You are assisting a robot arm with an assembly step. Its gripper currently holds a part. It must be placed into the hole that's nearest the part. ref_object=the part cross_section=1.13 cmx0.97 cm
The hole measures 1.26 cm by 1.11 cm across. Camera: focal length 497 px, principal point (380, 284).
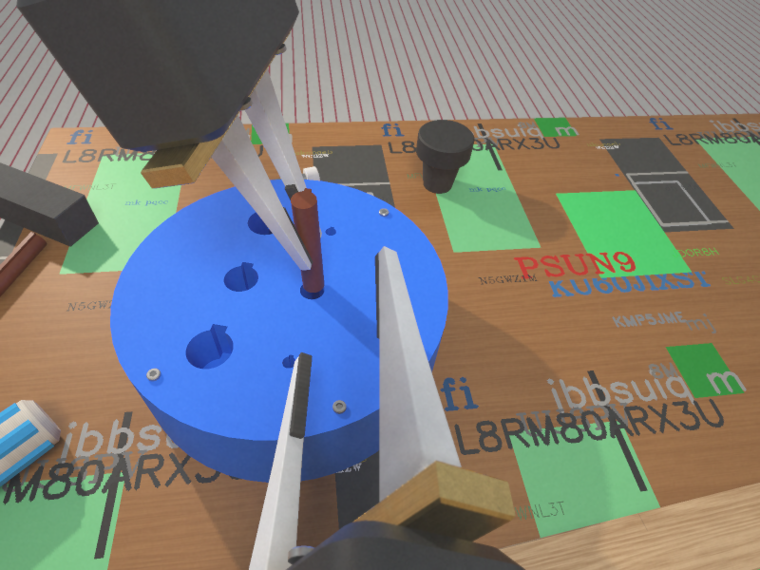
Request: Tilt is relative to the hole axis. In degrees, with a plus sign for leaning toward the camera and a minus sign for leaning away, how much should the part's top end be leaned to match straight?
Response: -2°
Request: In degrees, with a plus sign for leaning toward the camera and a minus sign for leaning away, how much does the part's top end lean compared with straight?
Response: +2°
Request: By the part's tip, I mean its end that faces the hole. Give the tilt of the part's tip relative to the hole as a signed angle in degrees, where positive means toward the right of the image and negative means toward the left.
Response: +2°
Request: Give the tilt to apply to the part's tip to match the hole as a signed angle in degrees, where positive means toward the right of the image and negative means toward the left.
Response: -2°
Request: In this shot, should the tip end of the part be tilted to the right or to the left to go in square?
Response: It should be tilted to the left.
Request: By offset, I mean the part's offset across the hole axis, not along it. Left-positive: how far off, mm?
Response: -0.8 mm
